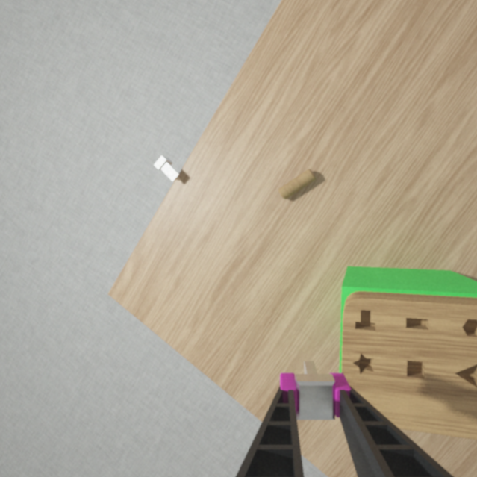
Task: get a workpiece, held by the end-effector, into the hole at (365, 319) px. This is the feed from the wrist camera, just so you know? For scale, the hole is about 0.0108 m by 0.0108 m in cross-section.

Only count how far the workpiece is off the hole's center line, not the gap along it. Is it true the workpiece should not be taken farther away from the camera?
Yes

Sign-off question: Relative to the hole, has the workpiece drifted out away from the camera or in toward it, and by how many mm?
Out away from the camera, 15 mm

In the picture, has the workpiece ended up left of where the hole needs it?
Yes

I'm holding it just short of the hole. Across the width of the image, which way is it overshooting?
To the left.

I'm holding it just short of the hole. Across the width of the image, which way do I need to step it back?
To the right.

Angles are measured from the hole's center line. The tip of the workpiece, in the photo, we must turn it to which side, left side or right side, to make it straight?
right

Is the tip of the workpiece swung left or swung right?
It's swung left.

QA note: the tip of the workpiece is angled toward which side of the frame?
Left

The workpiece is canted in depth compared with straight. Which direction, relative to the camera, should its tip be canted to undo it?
Toward the camera

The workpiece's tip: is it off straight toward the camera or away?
Away, by 4°.

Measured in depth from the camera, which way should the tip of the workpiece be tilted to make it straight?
Toward the camera
